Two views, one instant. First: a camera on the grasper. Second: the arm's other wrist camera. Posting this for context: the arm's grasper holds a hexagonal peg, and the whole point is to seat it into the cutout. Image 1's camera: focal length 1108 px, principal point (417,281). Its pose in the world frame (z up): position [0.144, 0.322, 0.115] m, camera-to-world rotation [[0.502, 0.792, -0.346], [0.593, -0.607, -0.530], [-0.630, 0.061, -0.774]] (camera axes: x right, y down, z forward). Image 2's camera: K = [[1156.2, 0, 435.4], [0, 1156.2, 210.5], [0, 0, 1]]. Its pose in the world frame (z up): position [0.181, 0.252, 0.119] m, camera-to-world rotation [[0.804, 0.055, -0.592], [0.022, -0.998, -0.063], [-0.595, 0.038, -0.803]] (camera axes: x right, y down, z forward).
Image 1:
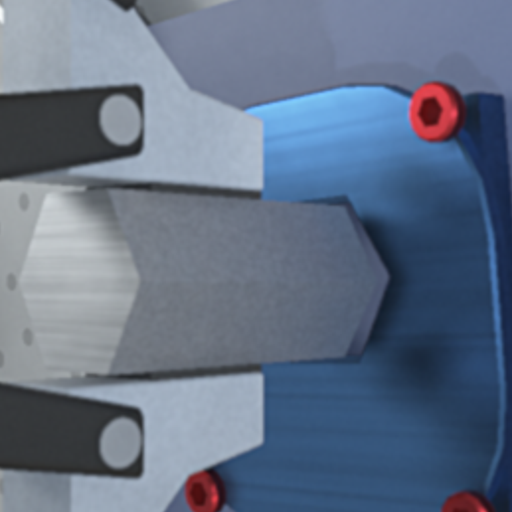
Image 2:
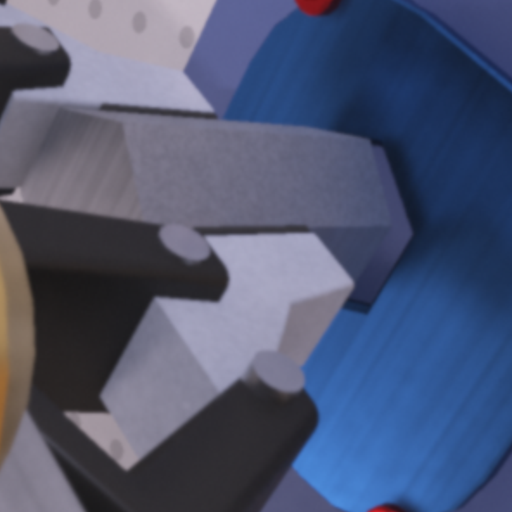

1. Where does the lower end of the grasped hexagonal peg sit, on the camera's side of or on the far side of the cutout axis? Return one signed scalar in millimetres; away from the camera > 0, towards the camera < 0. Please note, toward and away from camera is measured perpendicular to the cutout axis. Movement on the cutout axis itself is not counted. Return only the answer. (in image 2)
-1.2

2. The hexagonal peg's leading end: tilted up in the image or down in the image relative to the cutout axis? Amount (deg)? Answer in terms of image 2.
2° down

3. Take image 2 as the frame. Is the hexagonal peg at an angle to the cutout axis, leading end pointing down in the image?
Yes

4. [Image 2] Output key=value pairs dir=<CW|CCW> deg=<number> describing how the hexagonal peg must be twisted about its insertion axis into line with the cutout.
dir=CCW deg=3

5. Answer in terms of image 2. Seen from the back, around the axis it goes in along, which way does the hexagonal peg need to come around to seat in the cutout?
Counterclockwise

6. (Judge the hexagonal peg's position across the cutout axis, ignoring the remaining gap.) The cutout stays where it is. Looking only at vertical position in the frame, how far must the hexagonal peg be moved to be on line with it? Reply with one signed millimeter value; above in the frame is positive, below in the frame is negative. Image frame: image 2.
-1.5 mm

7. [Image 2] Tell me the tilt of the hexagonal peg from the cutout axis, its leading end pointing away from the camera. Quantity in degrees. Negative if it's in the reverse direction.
-3

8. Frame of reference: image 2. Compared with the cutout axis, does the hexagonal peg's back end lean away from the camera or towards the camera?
Away
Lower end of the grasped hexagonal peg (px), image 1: (313,281)
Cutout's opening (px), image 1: (318,281)
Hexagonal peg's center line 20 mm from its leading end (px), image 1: (181,281)
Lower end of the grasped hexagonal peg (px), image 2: (327,208)
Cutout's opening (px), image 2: (336,221)
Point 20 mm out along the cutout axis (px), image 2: (209,229)
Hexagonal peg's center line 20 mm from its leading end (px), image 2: (189,208)
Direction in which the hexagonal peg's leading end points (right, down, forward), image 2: [0.63, 0.00, 0.77]
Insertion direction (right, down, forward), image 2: [0.59, -0.04, 0.80]
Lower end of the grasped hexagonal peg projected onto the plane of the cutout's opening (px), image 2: (343,207)
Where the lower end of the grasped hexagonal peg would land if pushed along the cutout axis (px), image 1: (329,280)
